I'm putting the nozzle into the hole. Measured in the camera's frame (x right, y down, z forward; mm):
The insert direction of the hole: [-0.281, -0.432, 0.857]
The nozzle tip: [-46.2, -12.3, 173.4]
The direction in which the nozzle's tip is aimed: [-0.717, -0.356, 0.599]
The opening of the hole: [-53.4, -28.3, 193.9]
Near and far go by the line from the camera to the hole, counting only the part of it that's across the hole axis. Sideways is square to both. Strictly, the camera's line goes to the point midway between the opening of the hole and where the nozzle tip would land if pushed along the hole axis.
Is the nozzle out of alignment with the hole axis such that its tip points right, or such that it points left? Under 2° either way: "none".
Left
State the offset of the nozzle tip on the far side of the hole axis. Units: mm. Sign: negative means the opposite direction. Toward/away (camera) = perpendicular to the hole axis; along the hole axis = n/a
5.1
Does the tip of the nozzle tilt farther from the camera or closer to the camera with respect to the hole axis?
Closer
